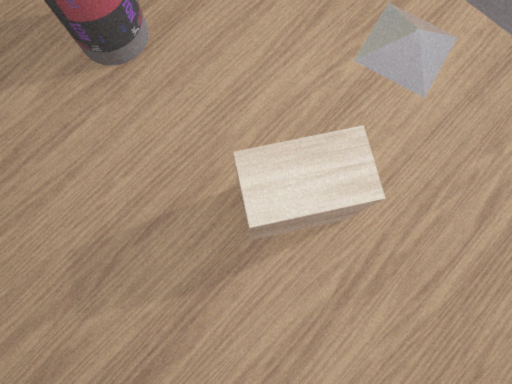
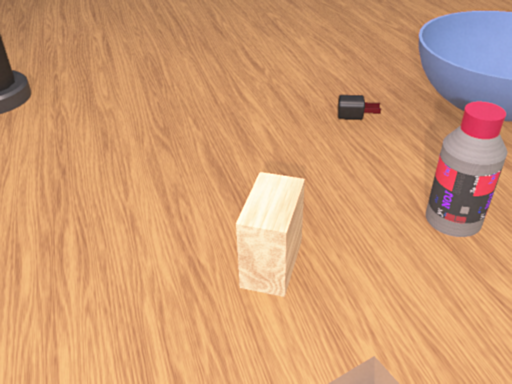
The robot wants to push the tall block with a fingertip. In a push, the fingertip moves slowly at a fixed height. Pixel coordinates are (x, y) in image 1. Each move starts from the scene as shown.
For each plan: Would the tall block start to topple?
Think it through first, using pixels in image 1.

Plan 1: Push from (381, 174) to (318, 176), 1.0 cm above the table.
Center of mass: (299, 190)
The push is 1.0 cm up, and the edge of the base is 3.0 cm past the center of mass.
Tipping takes table friction over about 3.0, and most tables have less.
Answer: No

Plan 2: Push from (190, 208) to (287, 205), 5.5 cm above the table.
Center of mass: (299, 190)
The push is 5.5 cm up, and the edge of the base is 3.0 cm past the center of mass.
Tipping takes table friction over about 0.5, and most tables have less.
Answer: No
